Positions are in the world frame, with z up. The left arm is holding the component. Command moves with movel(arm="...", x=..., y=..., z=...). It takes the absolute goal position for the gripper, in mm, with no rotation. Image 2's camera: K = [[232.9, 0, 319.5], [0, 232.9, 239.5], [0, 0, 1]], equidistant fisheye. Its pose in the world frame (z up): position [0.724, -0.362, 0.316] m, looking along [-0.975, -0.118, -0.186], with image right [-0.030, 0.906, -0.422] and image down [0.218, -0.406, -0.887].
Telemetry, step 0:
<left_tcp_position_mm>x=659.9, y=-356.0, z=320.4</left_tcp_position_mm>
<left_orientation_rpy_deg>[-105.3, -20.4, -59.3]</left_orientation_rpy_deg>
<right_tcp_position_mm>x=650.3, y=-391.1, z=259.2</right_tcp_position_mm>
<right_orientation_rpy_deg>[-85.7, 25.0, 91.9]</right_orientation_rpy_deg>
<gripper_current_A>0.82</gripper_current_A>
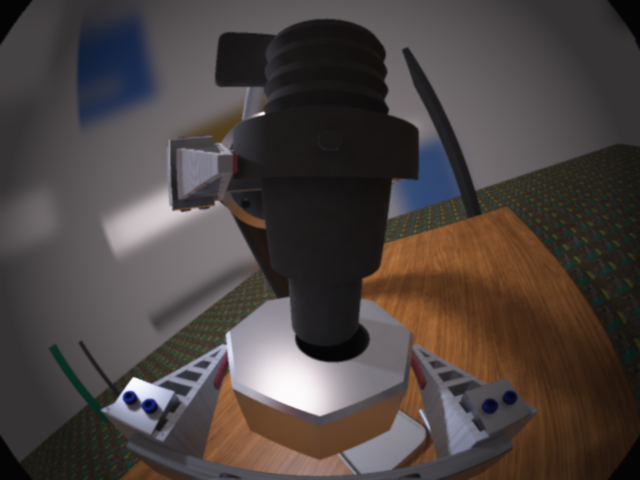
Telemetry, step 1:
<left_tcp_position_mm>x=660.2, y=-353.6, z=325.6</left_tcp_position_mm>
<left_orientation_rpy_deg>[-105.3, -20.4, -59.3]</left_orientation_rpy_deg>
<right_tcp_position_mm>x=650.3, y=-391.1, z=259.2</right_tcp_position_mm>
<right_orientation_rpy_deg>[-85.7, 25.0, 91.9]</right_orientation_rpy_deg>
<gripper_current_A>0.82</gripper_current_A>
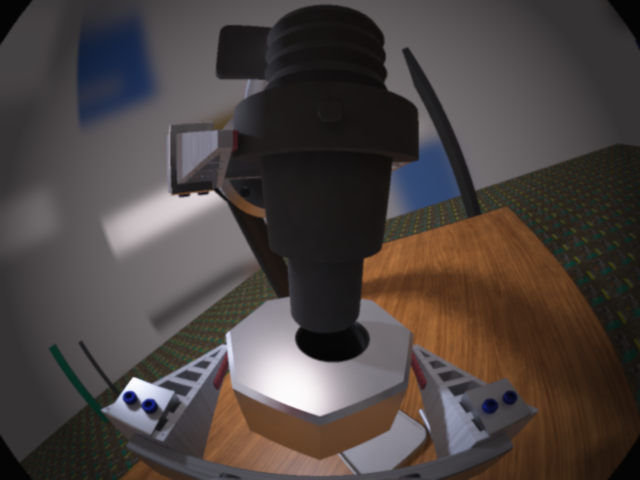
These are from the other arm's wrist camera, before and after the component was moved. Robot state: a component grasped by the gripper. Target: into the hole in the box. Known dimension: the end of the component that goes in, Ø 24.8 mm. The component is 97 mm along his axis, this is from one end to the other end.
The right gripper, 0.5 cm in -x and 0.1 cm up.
movel(arm="right", x=645.3, y=-391.1, z=260.2)
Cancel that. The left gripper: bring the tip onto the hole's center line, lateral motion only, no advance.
movel(arm="left", x=664.8, y=-351.2, z=324.2)
